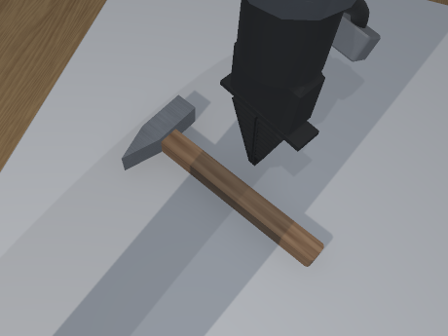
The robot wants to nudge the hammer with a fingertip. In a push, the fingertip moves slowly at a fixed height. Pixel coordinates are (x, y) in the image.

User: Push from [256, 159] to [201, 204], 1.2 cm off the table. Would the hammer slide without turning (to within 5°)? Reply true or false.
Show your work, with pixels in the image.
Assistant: In the image, it goes mostly left.
The center of mass is at [170, 137].
The push's line passes below the center of mass.
Pushing left, below the center of mass, turns it clockwise.
Answer: false
